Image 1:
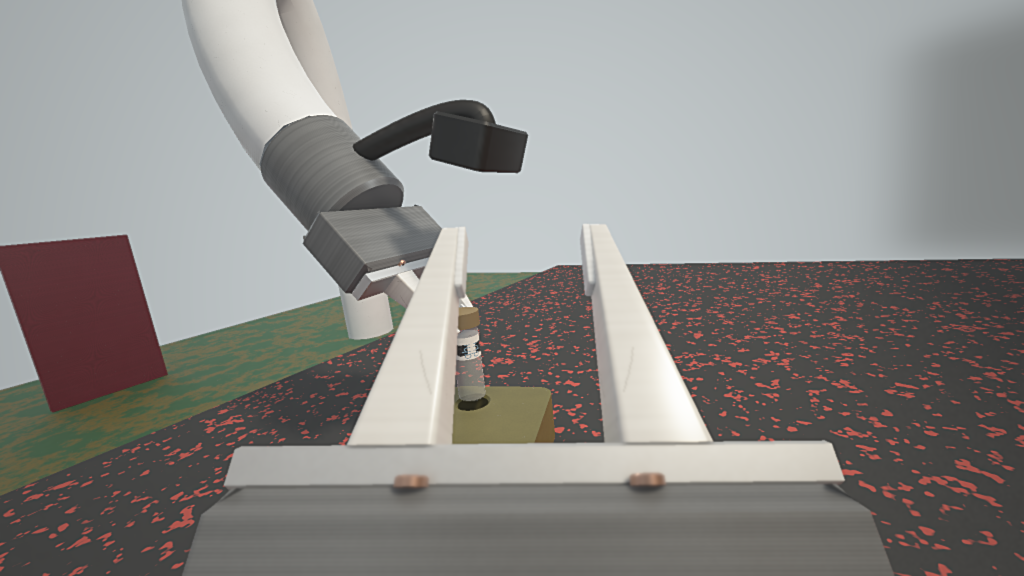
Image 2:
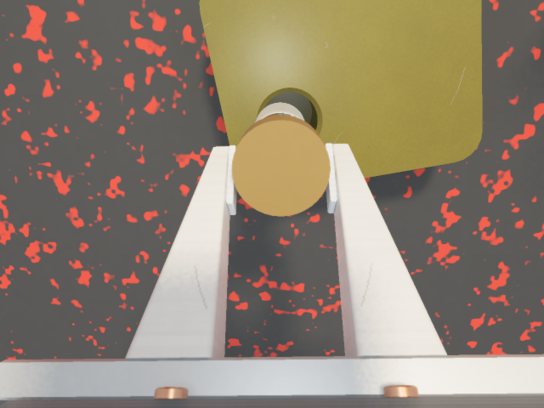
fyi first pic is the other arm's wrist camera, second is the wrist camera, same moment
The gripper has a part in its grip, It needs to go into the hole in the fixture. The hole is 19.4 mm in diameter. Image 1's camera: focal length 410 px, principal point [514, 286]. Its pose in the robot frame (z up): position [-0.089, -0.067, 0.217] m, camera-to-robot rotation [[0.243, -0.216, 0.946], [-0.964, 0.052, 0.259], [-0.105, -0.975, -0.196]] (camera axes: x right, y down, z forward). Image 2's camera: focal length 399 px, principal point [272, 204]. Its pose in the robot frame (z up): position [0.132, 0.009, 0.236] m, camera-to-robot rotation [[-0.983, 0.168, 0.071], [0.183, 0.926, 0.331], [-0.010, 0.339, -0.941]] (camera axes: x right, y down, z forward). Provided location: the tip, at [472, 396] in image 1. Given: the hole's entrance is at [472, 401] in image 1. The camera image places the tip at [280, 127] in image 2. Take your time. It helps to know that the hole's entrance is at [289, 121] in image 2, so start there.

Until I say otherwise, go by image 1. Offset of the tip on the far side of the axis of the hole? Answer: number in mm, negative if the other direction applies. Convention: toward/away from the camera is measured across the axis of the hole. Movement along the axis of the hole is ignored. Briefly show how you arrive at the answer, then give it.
Tip at [472, 396], hole at [472, 401]
Gap along the axis ≈ 2.2 mm
Pushed straight in, it lands at [472, 399]
Its miss has a component of 2.6 px away from the camera
Scale that way ≈ 0.72 px/mm
Offset = 2.6 / 0.72 = 3.6 mm
=> 3.6
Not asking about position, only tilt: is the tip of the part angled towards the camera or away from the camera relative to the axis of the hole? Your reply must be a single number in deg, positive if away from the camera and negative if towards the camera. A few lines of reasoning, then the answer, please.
If it were straight, the part would be seen about 65° from end-on
It's seen about 65° from end-on
Its back end leans 65 - 65 = 0°
=> 0
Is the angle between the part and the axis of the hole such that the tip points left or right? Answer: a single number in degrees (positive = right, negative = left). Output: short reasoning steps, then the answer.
Tip at [472, 396]
50 mm back along its center line: [462, 320]
If it were straight, that would be at [462, 320]
The difference has a component of 0.6 px right
At about 1.66 px/mm, that's 0.6 / 1.66 = 0.4 mm
Its back end leans asin(0.4 / 50) = 0° that way
=> 0
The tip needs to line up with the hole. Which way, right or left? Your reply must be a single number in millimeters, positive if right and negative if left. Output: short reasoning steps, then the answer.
Tip at [472, 396], hole at [472, 401]
Gap along the axis ≈ 2.2 mm
Pushed straight in, it lands at [472, 399]
Its miss has a component of 0.6 px right
Scale that way ≈ 1.61 px/mm
Offset = 0.6 / 1.61 = 0.4 mm
=> -0.4
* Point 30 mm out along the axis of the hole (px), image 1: [466, 356]
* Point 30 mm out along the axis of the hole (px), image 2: [293, 138]
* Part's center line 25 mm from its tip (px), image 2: [280, 142]
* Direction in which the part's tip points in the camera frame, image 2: [0.02, -0.33, 0.94]
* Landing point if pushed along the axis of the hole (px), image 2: [280, 126]
